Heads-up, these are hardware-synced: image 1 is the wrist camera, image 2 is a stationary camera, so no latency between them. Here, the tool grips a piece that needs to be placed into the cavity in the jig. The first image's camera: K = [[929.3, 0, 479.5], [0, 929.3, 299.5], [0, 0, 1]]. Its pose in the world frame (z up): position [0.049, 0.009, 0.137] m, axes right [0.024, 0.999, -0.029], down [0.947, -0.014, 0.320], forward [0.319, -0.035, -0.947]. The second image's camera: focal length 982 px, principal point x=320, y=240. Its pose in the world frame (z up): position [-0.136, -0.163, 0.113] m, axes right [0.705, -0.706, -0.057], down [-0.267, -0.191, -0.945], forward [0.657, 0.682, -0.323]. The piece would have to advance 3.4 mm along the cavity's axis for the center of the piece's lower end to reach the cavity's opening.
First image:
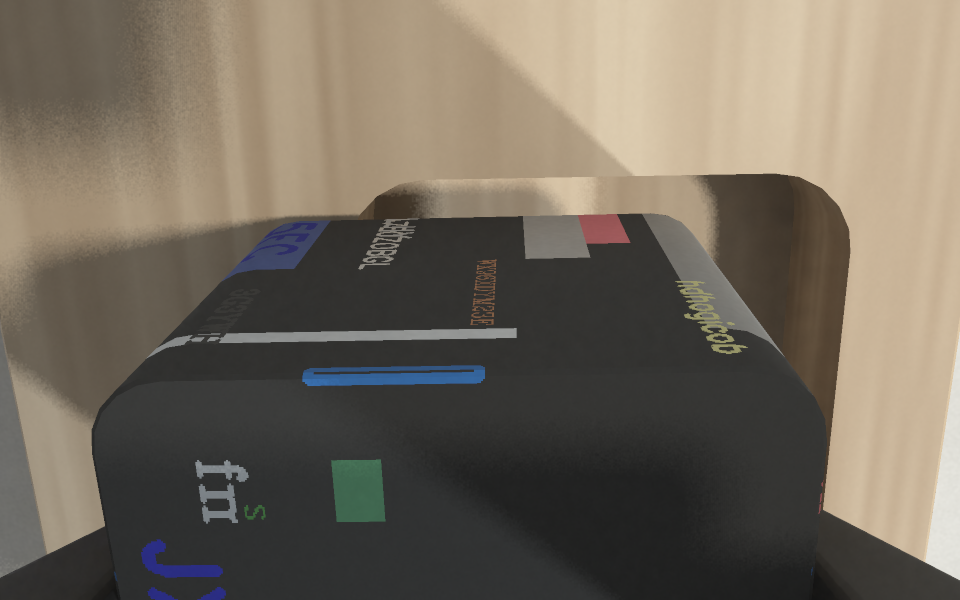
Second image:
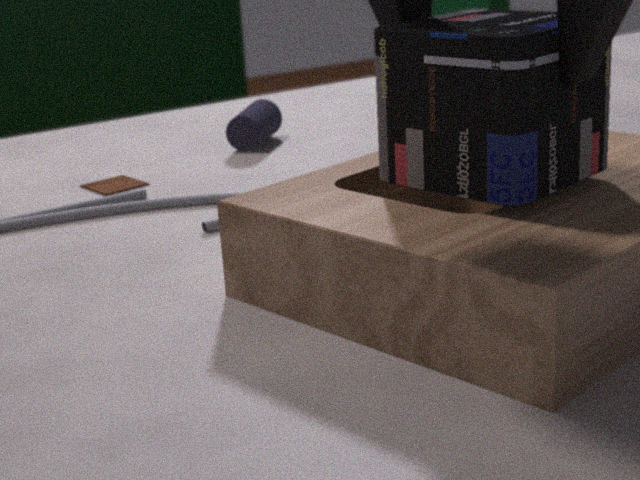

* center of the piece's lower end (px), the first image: x=480, y=422
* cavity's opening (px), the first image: x=594, y=410
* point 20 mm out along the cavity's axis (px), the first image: x=610, y=493
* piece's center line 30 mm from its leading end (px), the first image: x=471, y=568
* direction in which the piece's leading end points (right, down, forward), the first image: [0.03, -0.32, 0.95]
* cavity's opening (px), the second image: x=455, y=177
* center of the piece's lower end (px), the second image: x=492, y=173
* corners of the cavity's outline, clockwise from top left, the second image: x=321, y=184, x=440, y=145, x=590, y=169, x=476, y=217
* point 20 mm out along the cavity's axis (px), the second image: x=454, y=113
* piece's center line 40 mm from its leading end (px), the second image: x=492, y=38
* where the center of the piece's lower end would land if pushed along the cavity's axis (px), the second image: x=492, y=184
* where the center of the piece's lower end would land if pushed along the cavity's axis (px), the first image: x=481, y=410
